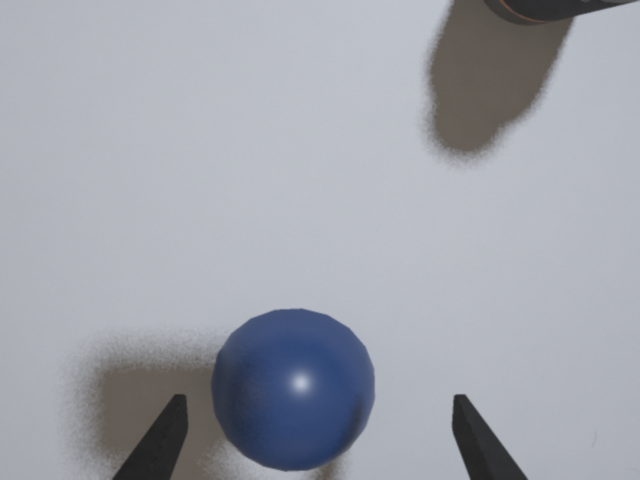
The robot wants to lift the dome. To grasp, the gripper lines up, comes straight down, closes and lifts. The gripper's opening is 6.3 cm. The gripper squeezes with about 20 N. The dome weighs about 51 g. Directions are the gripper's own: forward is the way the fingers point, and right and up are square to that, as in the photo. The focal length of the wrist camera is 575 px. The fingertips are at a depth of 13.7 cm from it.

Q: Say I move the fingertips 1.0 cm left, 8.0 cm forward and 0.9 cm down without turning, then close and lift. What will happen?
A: The fingers miss it, and close on air.

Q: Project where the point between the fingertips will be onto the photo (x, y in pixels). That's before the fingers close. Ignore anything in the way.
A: (293, 314)

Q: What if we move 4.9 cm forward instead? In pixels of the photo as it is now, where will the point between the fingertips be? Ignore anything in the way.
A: (319, 324)

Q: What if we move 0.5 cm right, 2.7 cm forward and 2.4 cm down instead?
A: (337, 433)

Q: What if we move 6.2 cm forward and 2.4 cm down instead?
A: (319, 373)

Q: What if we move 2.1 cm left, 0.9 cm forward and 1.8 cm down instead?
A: (239, 453)

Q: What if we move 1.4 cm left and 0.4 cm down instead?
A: (260, 424)
